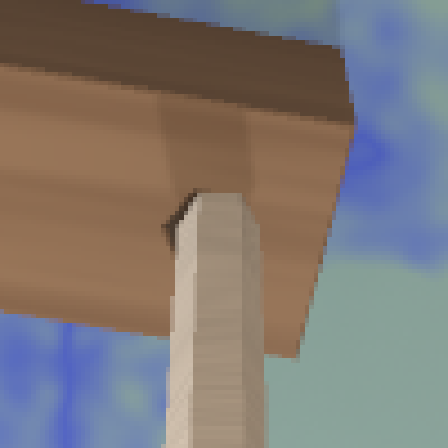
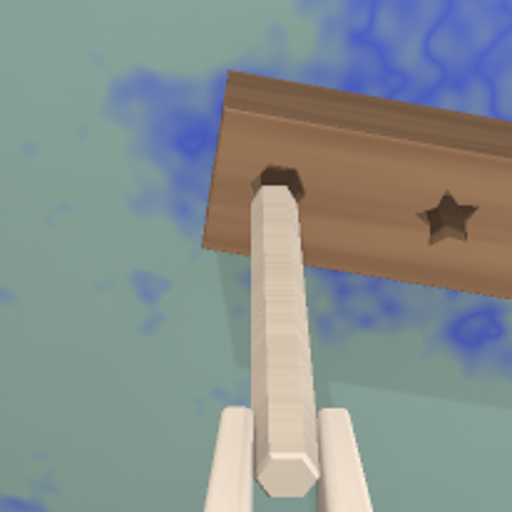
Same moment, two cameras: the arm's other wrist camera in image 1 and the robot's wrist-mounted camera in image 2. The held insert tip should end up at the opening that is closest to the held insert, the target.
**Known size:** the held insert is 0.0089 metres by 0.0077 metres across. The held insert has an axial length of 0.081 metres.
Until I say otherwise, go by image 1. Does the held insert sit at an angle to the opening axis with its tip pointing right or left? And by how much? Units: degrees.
Right, 1 degree
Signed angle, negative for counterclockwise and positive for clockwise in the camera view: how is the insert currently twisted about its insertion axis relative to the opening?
-10°
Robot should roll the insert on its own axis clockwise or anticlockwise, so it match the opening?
clockwise
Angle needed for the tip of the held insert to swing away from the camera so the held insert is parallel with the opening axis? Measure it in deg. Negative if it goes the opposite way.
-2
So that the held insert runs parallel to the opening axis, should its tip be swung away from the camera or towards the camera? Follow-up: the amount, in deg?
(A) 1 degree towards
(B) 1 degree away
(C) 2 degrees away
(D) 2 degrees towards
D
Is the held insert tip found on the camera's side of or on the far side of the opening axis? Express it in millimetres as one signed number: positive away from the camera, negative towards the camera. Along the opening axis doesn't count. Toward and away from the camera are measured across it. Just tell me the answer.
-1.8
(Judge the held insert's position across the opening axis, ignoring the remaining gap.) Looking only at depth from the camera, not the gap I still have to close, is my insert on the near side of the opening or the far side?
It's on the near side.
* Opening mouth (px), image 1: [211, 234]
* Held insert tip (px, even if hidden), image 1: [218, 224]
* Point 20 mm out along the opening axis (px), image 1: [213, 321]
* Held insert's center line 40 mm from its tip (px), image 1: [216, 405]
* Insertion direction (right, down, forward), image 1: [0.02, -0.61, 0.80]
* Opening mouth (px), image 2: [277, 190]
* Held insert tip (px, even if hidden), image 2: [273, 202]
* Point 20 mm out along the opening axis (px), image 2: [278, 236]
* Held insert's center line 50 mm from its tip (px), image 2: [280, 345]
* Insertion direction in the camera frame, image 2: [0.02, -0.61, 0.80]
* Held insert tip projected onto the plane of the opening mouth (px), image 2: [273, 199]
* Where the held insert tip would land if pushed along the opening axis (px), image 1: [218, 219]
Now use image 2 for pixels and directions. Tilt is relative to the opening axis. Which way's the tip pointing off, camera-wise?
Toward the camera.
